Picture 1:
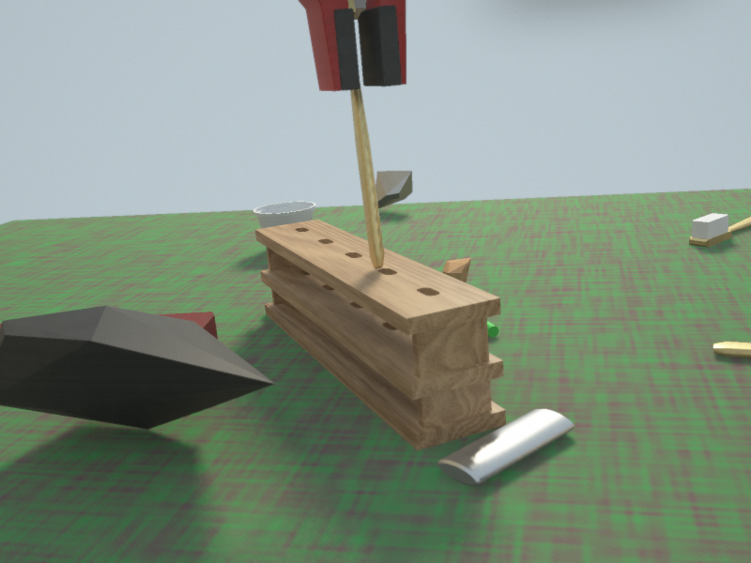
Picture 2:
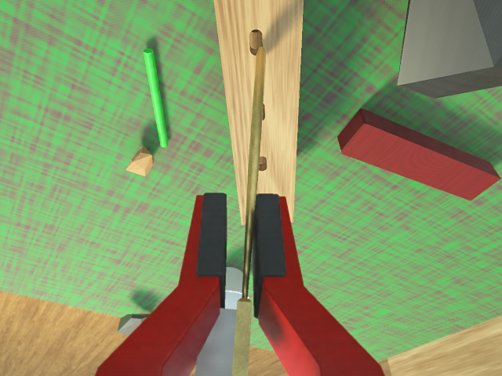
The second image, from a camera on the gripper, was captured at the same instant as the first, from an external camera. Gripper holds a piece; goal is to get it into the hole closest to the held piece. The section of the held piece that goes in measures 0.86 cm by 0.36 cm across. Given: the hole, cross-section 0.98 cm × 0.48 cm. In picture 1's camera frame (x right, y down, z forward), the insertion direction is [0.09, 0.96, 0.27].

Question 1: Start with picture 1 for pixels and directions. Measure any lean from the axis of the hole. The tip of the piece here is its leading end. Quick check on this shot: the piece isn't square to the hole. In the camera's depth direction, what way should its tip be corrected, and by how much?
Away from the camera, 22°
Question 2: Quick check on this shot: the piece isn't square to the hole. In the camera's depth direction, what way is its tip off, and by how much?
Toward the camera, 22°
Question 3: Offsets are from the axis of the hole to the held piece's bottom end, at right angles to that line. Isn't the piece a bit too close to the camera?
No
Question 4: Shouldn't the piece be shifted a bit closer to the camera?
Yes
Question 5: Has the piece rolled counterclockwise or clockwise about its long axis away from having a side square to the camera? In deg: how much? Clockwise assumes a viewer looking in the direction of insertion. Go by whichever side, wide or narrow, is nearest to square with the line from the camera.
16 deg counterclockwise
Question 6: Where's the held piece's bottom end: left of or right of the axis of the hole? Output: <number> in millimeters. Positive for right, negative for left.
-3
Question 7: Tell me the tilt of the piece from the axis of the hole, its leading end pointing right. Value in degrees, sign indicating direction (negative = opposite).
3
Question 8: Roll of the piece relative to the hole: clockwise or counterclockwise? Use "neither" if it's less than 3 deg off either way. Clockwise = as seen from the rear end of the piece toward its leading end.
clockwise
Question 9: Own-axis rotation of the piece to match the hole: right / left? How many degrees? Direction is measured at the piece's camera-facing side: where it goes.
6 deg right
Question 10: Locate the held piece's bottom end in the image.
(378, 267)
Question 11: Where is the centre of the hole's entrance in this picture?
(387, 271)
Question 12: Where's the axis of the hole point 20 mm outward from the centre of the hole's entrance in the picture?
(382, 212)
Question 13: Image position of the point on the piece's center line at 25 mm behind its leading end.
(369, 195)
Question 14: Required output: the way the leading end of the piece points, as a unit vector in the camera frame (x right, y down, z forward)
[0.13, 0.99, -0.11]
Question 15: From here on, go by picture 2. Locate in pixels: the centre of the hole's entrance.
(256, 42)
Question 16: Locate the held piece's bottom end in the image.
(261, 51)
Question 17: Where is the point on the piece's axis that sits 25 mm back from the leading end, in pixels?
(257, 109)
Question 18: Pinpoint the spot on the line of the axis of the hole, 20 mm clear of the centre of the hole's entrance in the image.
(257, 71)
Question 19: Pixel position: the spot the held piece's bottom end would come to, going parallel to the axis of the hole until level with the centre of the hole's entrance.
(261, 50)
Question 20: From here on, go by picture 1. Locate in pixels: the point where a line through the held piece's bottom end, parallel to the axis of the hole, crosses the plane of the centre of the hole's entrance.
(379, 270)
